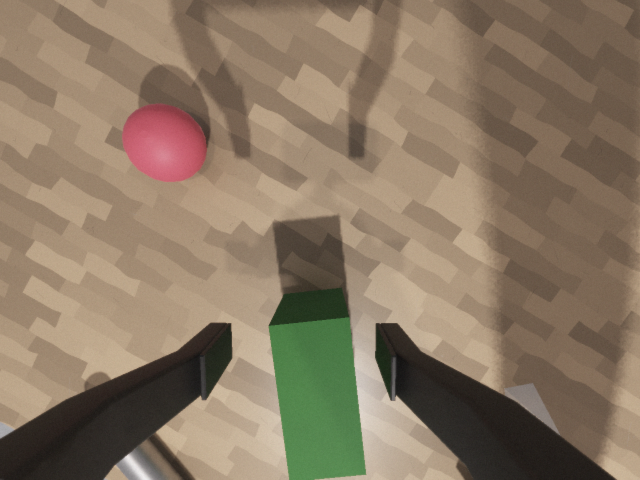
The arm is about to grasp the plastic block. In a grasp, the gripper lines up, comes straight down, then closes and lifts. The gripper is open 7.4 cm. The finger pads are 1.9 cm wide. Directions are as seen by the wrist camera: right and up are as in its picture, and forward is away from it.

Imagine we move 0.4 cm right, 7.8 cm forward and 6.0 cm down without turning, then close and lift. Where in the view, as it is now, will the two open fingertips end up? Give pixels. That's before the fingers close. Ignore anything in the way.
(267, 381) and (361, 381)

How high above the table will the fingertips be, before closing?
5.8 cm

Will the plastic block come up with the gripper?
Yes.

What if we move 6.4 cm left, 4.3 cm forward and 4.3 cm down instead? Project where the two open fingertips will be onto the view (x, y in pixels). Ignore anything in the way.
(156, 382) and (267, 383)

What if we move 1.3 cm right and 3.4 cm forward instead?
(268, 321) and (384, 321)

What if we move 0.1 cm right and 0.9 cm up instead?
(233, 322) and (376, 323)
